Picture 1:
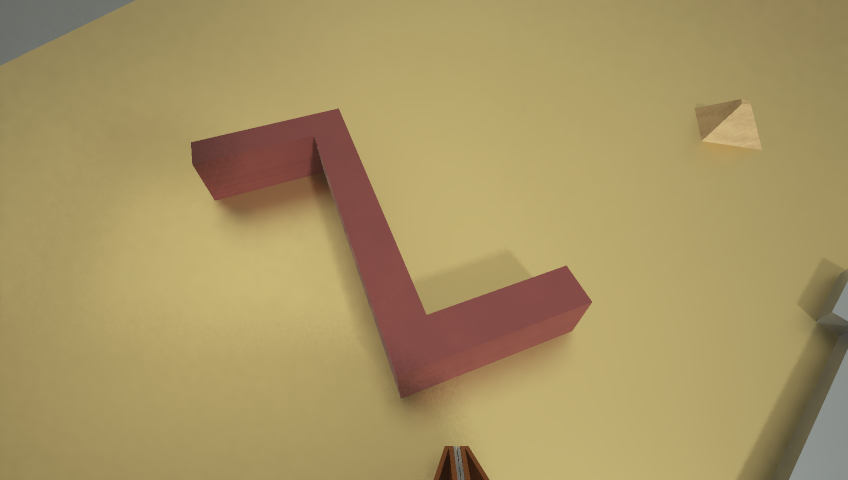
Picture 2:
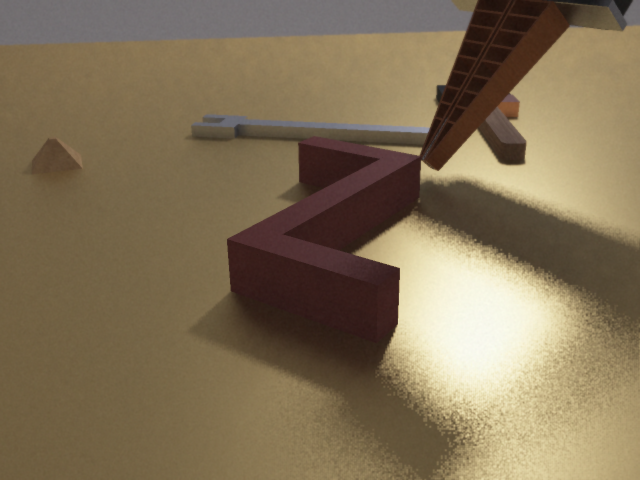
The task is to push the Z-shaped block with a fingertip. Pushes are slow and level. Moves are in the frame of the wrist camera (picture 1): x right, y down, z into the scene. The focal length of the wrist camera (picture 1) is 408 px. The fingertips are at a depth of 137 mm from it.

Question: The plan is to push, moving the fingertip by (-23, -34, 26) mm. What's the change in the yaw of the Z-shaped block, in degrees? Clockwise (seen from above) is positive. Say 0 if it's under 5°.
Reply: 0
